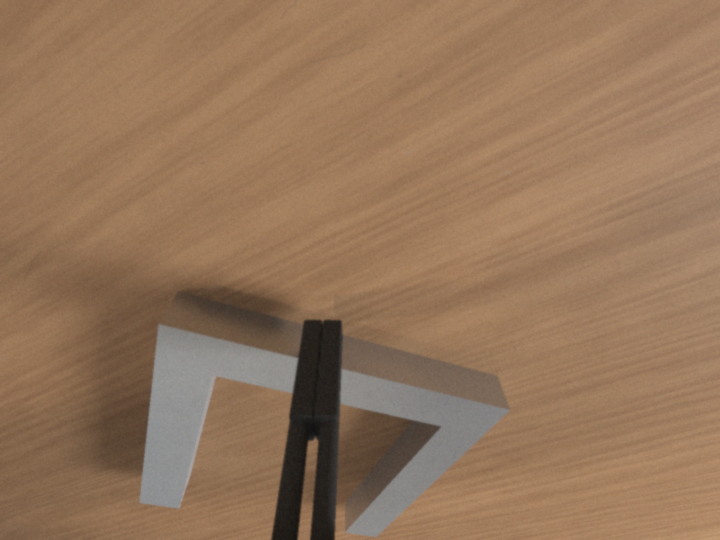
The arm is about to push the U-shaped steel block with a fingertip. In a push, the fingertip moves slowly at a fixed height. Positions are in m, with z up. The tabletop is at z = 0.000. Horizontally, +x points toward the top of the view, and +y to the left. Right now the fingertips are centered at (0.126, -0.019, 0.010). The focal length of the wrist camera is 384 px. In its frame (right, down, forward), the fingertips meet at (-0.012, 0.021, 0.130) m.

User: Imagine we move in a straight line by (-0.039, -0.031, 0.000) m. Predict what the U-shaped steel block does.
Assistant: It slides, and turns clockwise by about 10° (seen from above).

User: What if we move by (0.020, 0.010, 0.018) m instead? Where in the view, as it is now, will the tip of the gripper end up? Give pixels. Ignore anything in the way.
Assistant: (279, 328)

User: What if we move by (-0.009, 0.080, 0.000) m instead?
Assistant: (96, 350)

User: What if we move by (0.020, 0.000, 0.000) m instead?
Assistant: (319, 285)

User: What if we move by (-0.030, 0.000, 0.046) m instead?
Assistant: (318, 522)

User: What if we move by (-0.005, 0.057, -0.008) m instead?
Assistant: (168, 326)
